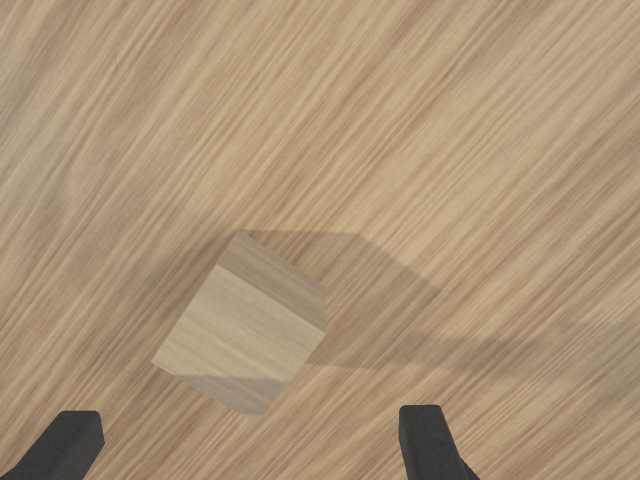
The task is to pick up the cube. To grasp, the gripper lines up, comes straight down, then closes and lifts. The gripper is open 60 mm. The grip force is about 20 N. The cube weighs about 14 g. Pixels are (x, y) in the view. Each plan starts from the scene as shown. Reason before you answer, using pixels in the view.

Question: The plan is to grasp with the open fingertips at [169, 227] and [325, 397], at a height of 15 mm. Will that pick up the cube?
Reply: Way in: clear.
The fingers overlap it by 14 mm from their tips.
Width at the pads: 31 mm
Once gripped, the pads press on it about 15° from head-on.
Weight: about 14 g
Center of mass: [246, 320], 2 mm horizontally from the middle of where it's gripped
The pads can hold that.
Answer: Yes

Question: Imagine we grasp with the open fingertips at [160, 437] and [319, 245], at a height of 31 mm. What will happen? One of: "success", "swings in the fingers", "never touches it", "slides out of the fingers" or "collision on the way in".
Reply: Way in: clear.
Between the pads: nothing. They close 3 mm short of it.
Answer: never touches it

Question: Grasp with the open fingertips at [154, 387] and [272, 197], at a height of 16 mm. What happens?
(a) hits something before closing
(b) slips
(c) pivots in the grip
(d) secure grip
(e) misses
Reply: Way in: clear.
The fingers overlap it by 13 mm from their tips.
Width at the pads: 28 mm
Once gripped, the pads press on it head-on.
Weight: about 14 g
Center of mass: [246, 320], 11 mm horizontally from the middle of where it's gripped
The pads can hold that.
Answer: d

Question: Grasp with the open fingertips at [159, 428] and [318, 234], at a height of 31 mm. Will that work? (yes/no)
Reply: Way in: clear.
Between the pads: nothing. They close 2 mm short of it.
Answer: no

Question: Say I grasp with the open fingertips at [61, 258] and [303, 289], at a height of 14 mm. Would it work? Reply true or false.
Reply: Way in: a finger hits the cube at [303, 329].
Answer: false

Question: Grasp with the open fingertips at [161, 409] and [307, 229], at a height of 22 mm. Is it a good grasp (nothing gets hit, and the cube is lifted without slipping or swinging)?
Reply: Way in: clear.
The fingers overlap it by 7 mm from their tips.
Width at the pads: 28 mm
Once gripped, the pads press on it head-on.
Weight: about 14 g
Center of mass: [246, 320], 4 mm horizontally from the middle of where it's gripped
The pads can hold that.
Answer: Yes.

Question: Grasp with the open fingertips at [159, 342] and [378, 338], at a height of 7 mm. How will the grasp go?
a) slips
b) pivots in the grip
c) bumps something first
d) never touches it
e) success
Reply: Way in: clear.
The fingers overlap it by 21 mm from their tips.
They meet a corner or a slope.
That's too steep for friction to hold.
Answer: a

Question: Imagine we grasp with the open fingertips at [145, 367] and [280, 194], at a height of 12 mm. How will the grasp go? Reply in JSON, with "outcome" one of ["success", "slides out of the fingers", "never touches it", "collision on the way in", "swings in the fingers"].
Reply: Way in: clear.
The fingers overlap it by 17 mm from their tips.
Width at the pads: 28 mm
Once gripped, the pads press on it head-on.
Weight: about 14 g
Center of mass: [246, 320], 14 mm horizontally from the middle of where it's gripped
The pads can hold that.
Answer: {"outcome": "success"}
